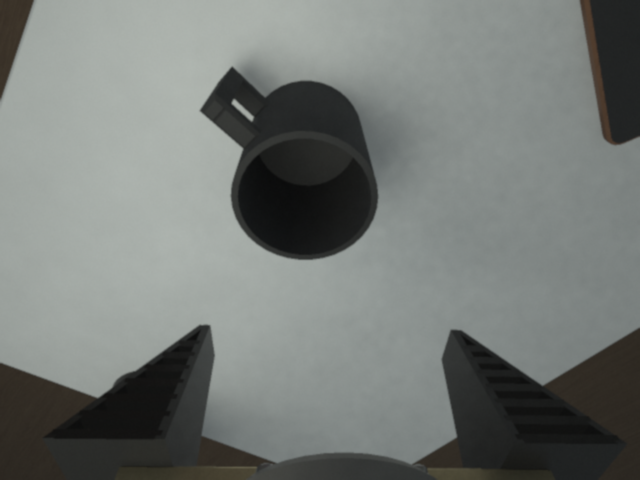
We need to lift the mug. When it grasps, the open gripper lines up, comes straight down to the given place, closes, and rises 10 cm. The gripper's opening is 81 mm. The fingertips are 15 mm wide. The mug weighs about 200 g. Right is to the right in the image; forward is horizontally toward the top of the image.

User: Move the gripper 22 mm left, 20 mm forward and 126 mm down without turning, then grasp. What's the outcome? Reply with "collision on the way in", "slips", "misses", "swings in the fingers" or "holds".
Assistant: collision on the way in
